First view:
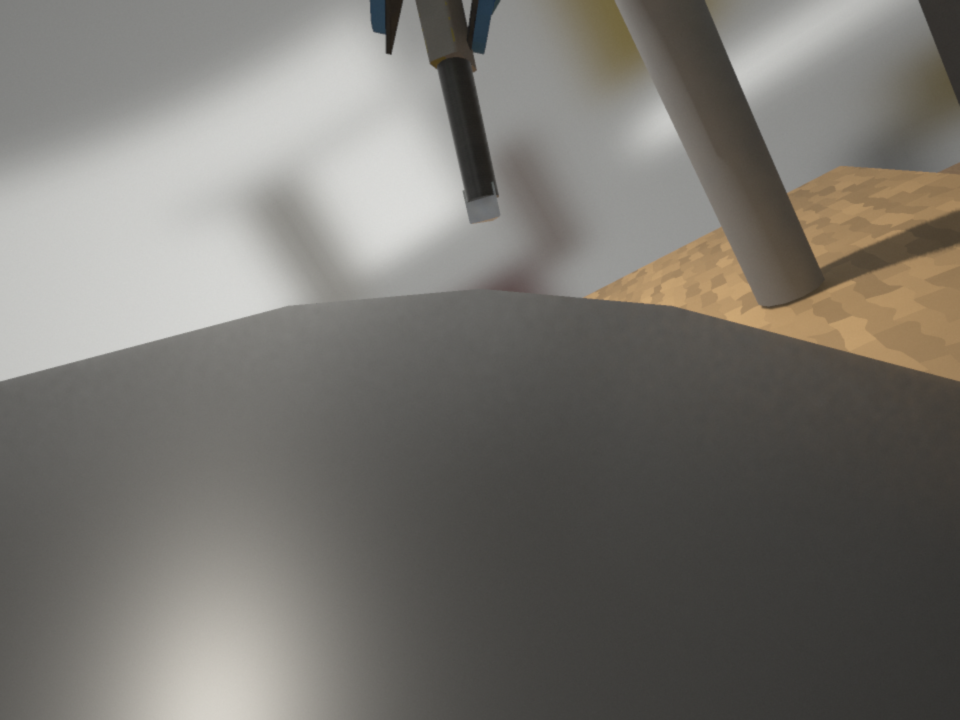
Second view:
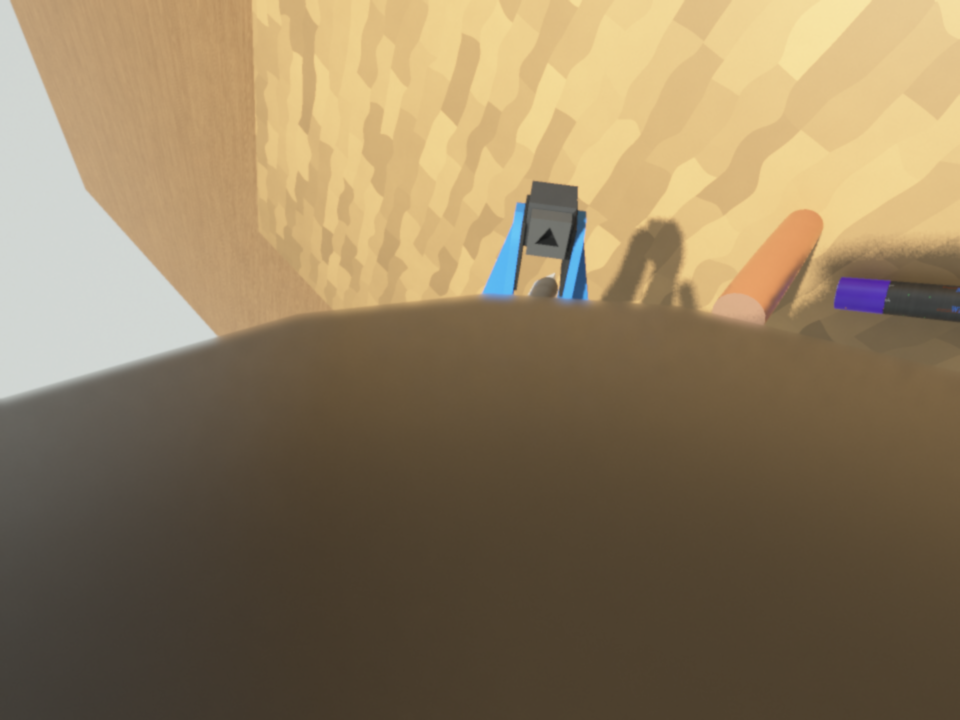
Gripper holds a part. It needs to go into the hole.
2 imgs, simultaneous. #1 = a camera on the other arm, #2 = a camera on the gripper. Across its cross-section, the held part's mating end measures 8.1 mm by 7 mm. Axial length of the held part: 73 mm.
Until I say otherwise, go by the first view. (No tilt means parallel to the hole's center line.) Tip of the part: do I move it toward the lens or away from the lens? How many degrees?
Away from the lens, 3.2°
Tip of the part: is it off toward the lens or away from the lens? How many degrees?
Toward the lens, 3.2°
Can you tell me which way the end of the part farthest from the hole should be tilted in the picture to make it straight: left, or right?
Right
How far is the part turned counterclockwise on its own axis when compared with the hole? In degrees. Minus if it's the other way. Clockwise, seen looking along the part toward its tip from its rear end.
-17.5
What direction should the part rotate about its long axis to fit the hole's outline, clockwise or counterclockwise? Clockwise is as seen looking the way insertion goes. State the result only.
counterclockwise
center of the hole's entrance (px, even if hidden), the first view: (480, 315)
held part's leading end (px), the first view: (487, 220)
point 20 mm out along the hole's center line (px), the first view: (480, 235)
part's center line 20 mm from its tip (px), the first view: (469, 136)
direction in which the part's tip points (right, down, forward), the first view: [0.22, 0.96, 0.17]
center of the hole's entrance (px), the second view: (547, 239)
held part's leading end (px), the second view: (549, 282)
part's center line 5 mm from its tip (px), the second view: (544, 290)
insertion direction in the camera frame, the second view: [0.15, -0.73, 0.67]
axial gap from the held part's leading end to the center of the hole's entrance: 23.6 mm
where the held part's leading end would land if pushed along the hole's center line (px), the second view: (553, 240)
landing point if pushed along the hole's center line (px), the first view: (487, 315)
